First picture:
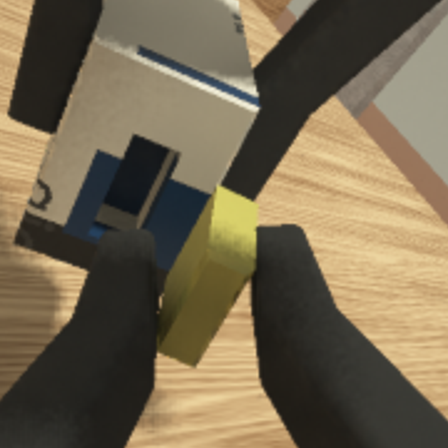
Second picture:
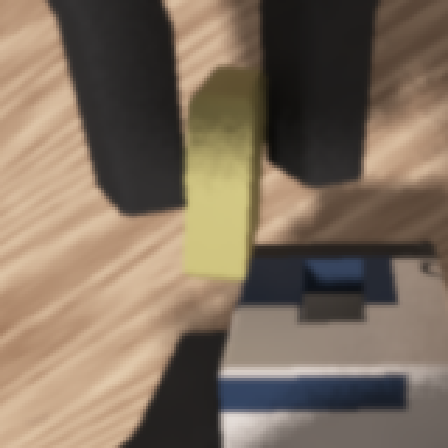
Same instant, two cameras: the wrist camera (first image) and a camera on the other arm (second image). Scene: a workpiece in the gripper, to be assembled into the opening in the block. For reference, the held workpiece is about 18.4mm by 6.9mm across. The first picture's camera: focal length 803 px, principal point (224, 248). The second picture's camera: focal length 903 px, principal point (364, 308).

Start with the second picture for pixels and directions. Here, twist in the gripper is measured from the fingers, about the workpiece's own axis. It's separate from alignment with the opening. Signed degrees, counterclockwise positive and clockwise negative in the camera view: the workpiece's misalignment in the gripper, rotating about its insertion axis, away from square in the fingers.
-27°
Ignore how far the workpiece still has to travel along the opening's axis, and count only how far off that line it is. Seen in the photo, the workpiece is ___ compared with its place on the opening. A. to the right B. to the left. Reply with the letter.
B
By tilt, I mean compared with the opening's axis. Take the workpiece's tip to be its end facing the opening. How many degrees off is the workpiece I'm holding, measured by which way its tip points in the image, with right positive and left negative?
-6°
